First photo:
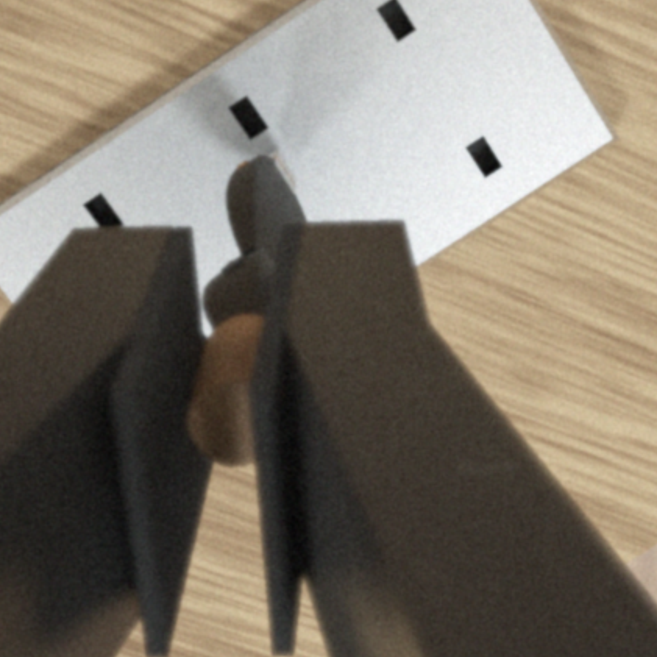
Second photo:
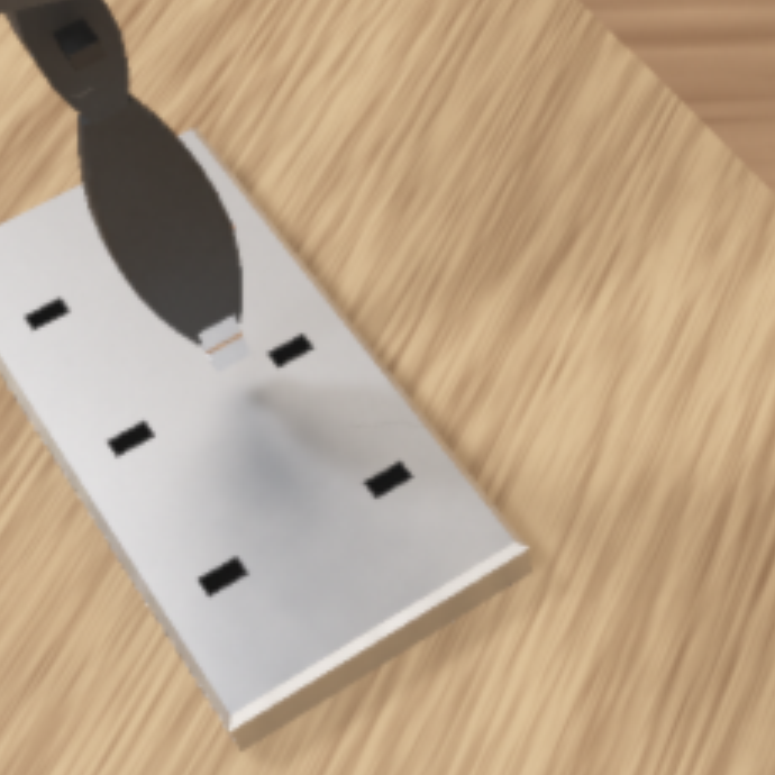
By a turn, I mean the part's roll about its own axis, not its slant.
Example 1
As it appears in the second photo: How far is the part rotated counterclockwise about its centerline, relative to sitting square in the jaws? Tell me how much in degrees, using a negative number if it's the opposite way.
29
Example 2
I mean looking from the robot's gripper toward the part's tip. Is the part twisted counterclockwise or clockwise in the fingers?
Counterclockwise
